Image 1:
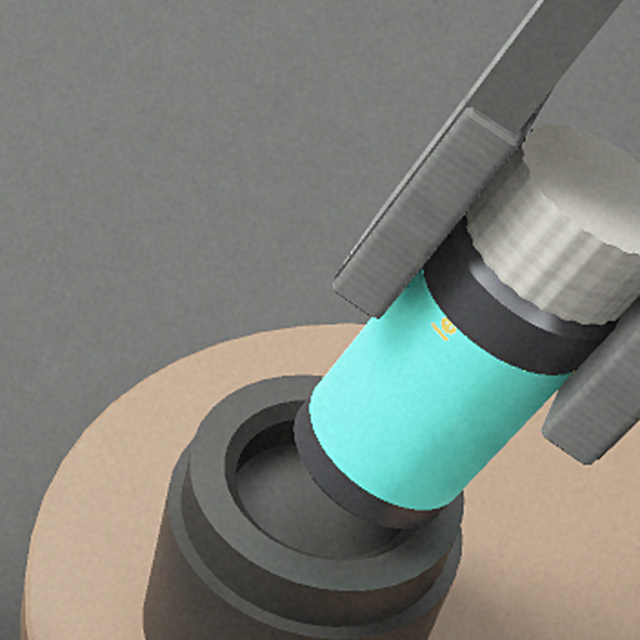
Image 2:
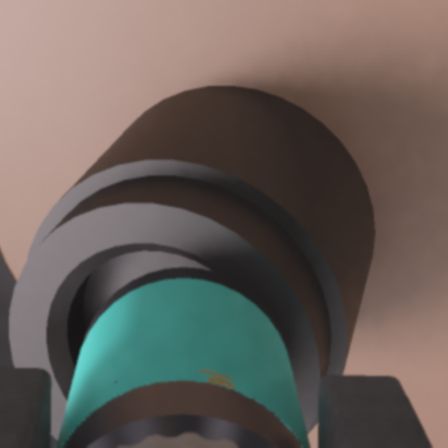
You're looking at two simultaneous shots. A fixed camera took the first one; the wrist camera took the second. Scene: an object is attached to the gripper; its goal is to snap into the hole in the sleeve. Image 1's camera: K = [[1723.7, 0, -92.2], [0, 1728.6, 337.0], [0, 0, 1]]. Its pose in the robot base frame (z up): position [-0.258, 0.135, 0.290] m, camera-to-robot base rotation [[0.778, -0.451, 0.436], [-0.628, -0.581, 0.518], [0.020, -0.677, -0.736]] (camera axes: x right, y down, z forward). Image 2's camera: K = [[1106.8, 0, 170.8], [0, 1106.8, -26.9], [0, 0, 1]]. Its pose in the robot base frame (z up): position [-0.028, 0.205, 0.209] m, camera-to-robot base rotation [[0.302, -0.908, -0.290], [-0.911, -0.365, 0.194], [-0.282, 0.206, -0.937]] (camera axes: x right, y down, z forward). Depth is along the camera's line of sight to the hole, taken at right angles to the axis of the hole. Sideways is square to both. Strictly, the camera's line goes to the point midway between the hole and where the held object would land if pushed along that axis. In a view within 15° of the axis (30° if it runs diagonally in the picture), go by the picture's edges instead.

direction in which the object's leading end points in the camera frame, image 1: [-0.34, 0.65, 0.68]

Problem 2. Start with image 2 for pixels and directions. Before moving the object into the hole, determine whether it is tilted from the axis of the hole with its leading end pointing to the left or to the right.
left

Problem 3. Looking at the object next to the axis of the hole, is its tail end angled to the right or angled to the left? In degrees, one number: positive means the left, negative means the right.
-9

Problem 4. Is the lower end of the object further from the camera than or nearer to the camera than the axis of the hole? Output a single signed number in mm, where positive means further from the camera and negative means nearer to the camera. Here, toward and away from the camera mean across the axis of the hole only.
-3.3

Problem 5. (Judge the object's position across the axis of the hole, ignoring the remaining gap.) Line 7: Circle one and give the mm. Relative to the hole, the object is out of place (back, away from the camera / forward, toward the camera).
Forward, toward the camera, 3.3 mm
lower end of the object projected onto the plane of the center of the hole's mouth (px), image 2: (191, 348)
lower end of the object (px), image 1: (362, 467)
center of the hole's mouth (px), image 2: (158, 355)
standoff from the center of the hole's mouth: 3.4 mm
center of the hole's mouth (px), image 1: (325, 477)
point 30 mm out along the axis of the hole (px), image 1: (370, 337)
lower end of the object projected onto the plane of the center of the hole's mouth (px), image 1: (357, 482)
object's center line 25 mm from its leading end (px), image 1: (459, 355)

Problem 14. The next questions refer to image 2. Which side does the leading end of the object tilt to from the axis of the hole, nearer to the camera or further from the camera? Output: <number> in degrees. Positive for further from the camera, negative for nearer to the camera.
17

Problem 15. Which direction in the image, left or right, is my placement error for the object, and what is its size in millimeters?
Right, 3.1 mm
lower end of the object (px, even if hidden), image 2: (184, 364)
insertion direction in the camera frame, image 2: [0.28, -0.21, 0.94]

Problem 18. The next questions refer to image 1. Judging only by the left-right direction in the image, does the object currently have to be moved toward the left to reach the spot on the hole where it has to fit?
Yes

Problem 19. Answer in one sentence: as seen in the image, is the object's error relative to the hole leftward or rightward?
Its error is rightward.
